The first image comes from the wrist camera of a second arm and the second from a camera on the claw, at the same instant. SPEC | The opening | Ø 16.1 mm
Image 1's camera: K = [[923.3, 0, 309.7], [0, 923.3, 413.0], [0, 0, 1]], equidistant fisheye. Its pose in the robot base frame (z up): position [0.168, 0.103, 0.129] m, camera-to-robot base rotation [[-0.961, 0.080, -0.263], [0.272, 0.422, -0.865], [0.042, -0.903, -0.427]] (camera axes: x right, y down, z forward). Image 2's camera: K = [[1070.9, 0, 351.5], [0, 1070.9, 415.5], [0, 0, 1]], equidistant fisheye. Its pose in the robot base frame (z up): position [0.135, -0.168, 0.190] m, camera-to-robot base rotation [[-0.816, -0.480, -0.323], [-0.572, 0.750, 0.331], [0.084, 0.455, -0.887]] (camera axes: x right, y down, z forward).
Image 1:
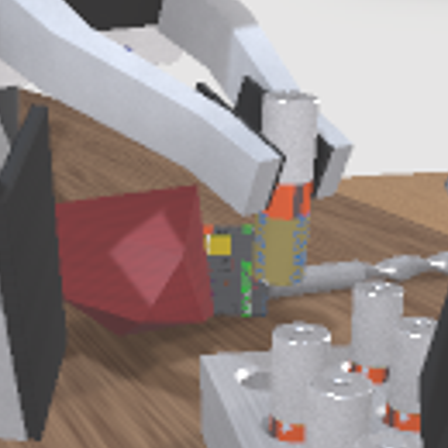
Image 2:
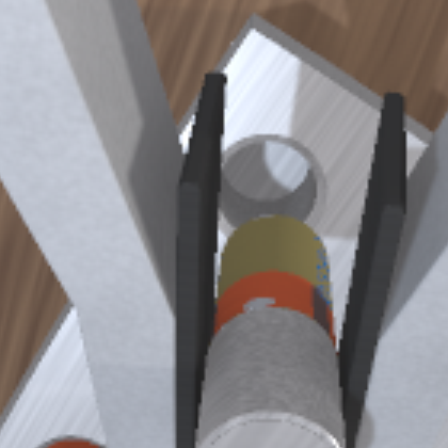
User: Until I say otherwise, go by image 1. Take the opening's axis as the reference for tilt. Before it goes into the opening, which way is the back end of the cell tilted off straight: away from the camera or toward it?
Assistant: The back end is tilted 3.9° toward the camera.
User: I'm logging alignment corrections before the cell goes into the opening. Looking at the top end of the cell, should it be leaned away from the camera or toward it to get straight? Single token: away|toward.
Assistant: away
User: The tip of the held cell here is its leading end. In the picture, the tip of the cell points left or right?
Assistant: left
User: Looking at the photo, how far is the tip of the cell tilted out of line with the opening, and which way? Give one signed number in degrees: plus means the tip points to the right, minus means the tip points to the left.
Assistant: -2.0°
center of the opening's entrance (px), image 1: (269, 377)
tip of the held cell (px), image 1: (278, 277)
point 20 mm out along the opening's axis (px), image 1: (271, 311)
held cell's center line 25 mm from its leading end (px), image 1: (284, 188)
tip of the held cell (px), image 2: (274, 264)
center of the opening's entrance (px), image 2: (266, 193)
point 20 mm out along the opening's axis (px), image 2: (267, 230)
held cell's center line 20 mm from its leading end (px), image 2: (272, 332)
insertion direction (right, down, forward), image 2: [-0.08, -0.45, 0.89]
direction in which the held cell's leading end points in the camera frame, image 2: [-0.06, -0.52, 0.85]
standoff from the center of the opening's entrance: 30 mm
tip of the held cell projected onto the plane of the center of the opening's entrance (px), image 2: (271, 202)
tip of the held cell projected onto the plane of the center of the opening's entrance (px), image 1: (275, 378)
